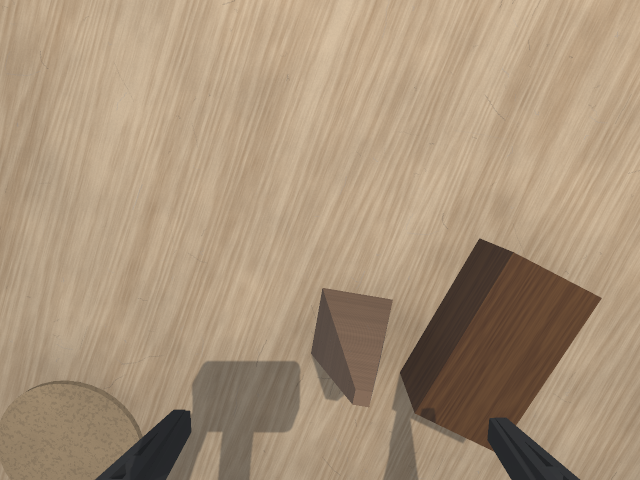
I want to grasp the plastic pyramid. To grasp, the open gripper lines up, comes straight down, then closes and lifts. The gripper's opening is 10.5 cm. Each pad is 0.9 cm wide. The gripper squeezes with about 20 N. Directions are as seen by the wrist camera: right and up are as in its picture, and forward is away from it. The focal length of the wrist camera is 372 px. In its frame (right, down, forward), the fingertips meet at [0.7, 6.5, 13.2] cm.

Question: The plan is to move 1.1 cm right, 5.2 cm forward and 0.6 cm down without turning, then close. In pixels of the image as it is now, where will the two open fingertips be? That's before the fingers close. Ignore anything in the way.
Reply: [250, 381] and [463, 386]

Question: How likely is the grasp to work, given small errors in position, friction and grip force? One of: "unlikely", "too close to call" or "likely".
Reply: likely

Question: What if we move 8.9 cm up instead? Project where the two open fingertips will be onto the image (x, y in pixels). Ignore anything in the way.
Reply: [191, 171] and [487, 175]

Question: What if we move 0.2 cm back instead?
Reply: [189, 423] and [489, 430]

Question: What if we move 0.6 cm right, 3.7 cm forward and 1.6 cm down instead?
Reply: [232, 415] and [463, 421]
